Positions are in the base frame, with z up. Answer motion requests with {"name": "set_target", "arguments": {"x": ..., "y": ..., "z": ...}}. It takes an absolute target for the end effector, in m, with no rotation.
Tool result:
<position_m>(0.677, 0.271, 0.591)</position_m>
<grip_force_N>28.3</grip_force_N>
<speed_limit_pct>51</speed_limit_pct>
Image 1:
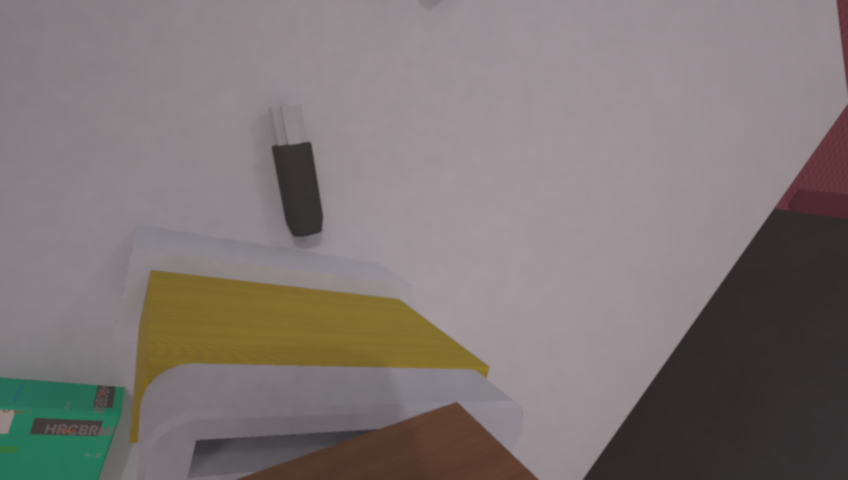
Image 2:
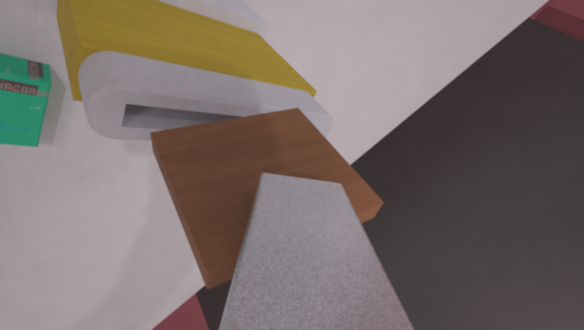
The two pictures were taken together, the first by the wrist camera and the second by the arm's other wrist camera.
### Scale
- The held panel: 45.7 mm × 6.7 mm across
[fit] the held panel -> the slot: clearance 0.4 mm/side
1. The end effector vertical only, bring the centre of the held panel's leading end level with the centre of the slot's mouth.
{"name": "set_target", "arguments": {"x": 0.677, "y": 0.271, "z": 0.583}}

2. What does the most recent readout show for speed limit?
51%

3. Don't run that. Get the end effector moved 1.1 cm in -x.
{"name": "set_target", "arguments": {"x": 0.666, "y": 0.271, "z": 0.591}}
